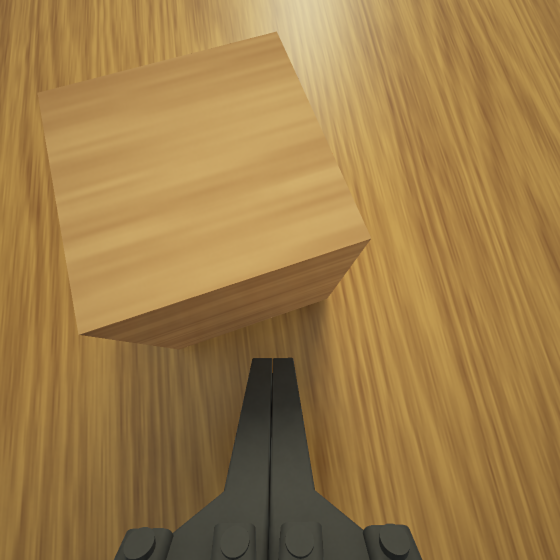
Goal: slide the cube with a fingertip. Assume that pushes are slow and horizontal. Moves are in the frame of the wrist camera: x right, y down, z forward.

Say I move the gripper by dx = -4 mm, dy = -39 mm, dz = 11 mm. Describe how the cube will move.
It slides, and turns counterclockwise by about 10° (seen from above).
